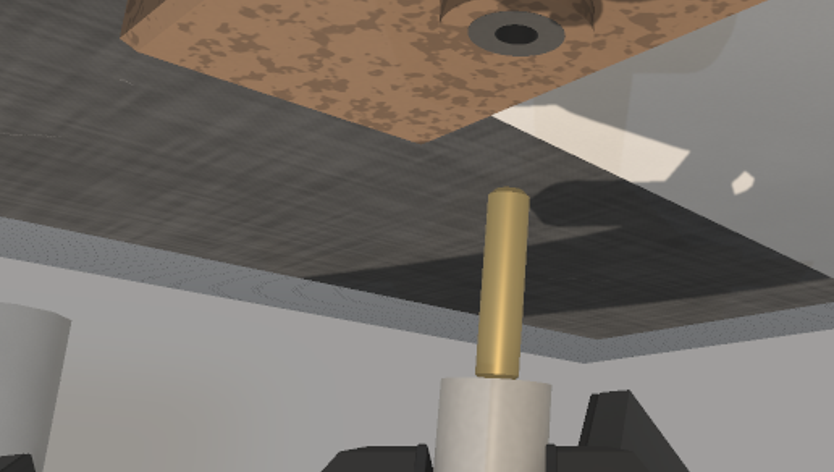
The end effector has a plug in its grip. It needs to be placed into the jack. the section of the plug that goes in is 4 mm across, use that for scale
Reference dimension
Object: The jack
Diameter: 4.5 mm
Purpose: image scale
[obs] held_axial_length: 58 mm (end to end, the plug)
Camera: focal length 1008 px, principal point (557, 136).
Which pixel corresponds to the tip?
(509, 190)
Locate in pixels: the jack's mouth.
(516, 34)
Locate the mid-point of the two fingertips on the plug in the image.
(488, 458)
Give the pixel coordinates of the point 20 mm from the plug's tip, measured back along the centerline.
(494, 405)
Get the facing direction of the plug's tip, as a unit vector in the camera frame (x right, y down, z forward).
[0.05, -0.95, 0.30]
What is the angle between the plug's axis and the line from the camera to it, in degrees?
75.7°
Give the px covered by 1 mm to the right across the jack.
9.7
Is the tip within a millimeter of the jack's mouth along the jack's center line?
no
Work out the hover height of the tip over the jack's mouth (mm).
17 mm
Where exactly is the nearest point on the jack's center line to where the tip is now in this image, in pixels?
(509, 191)
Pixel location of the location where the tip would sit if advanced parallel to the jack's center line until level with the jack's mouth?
(516, 33)
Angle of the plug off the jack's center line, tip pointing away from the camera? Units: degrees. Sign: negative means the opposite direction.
-4.2
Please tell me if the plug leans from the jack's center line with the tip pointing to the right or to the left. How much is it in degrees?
right, 1.2°
